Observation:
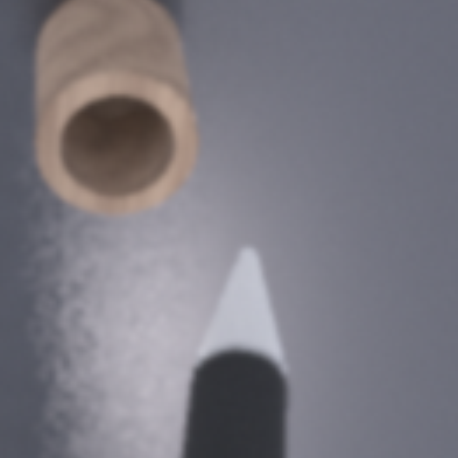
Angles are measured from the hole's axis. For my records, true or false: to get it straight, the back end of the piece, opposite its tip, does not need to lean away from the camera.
False
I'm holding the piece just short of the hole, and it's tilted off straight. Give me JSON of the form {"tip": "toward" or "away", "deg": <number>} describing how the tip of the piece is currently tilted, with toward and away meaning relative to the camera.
{"tip": "away", "deg": 2}
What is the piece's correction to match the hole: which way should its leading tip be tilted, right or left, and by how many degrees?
Left, 9 degrees
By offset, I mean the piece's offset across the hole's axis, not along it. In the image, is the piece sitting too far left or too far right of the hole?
Right
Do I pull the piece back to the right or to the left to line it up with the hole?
left
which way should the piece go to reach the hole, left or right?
left
